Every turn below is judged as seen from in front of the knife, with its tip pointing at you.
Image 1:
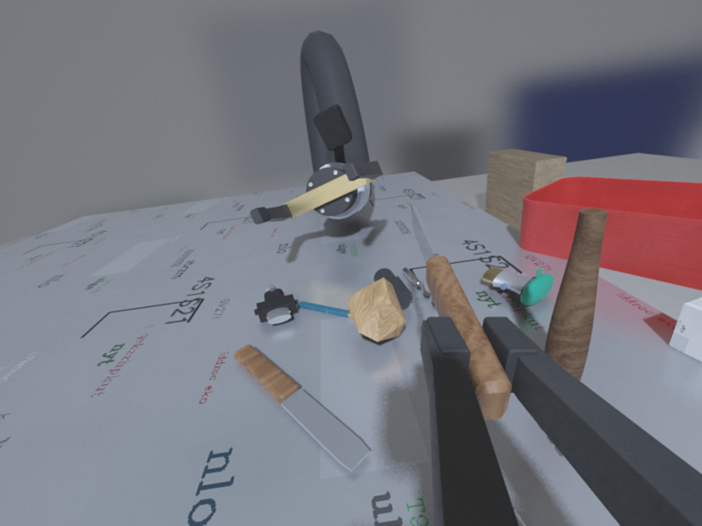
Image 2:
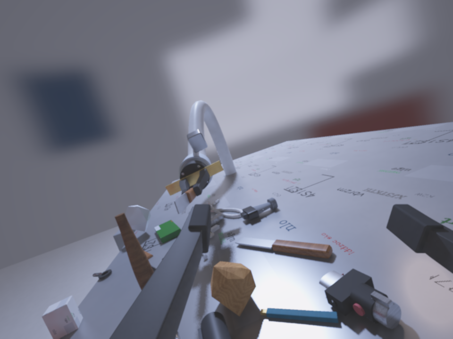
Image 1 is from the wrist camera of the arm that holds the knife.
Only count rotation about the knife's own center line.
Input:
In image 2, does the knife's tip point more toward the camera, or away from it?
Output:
toward
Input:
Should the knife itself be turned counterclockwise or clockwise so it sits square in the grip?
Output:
counterclockwise
